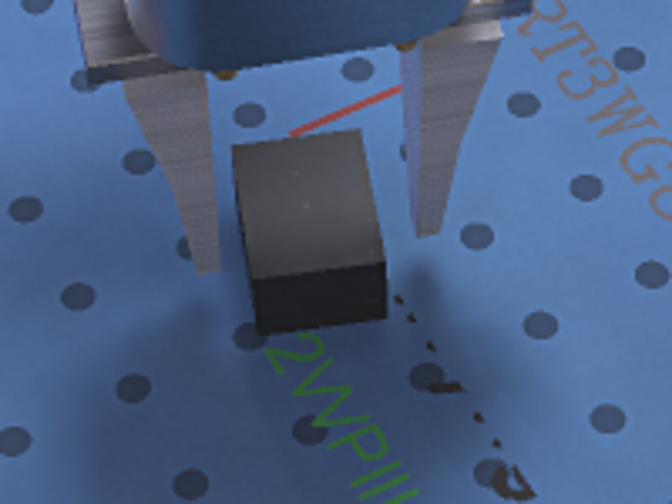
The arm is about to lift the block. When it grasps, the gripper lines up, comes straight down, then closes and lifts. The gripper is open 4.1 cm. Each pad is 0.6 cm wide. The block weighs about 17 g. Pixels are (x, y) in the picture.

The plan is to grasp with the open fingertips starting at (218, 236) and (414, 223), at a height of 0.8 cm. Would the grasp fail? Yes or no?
No
